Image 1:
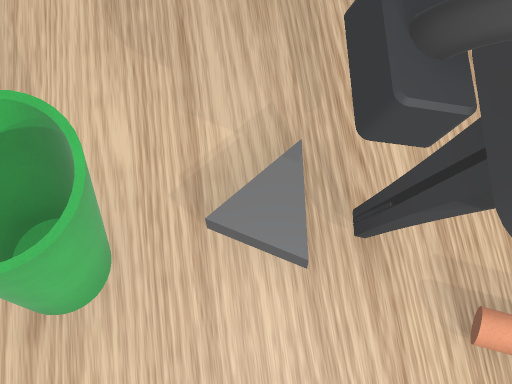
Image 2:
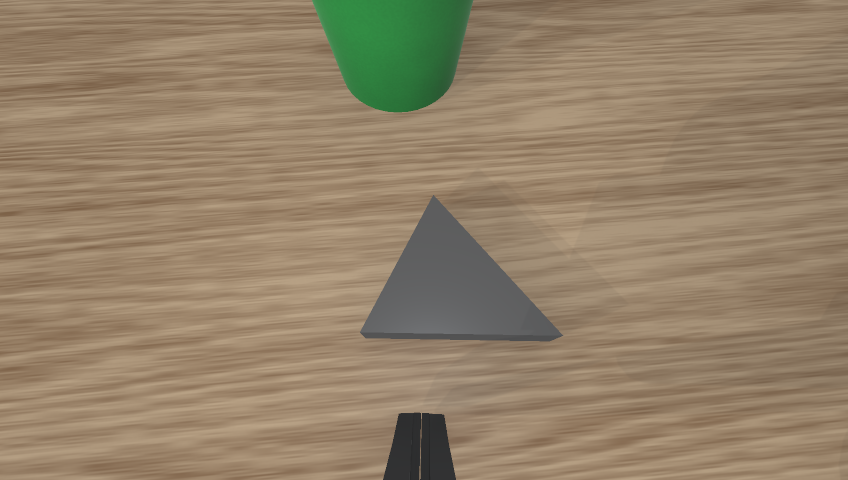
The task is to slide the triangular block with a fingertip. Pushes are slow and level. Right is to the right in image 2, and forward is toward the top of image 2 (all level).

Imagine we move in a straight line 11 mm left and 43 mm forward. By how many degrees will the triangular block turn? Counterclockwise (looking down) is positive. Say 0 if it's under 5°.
-42

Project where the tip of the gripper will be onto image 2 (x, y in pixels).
(387, 270)

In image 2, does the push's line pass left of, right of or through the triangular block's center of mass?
Left of it
